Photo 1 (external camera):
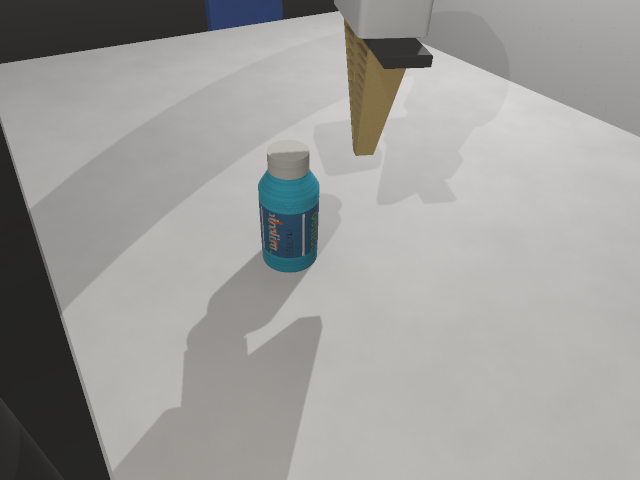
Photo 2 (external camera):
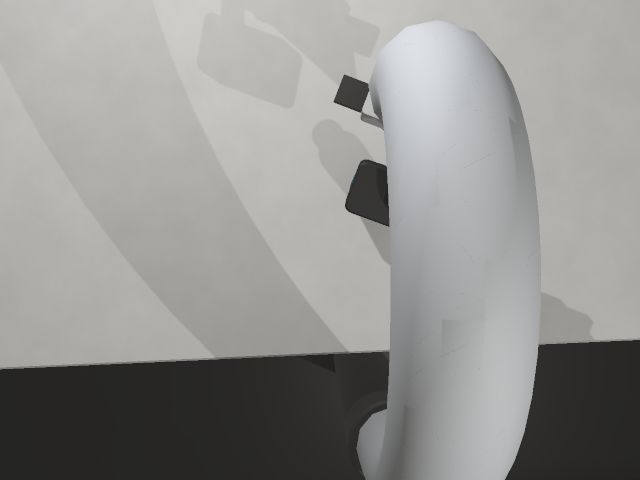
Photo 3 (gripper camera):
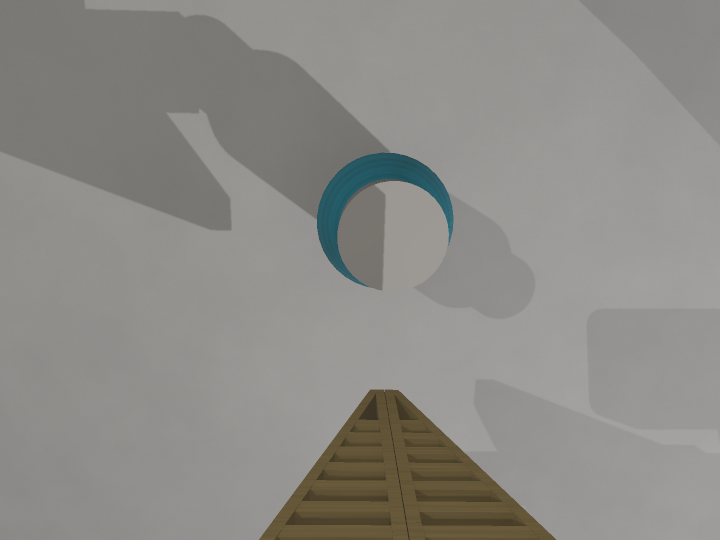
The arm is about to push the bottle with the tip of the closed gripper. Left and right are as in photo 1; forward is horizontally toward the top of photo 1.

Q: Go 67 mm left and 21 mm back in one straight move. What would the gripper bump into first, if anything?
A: The bottle
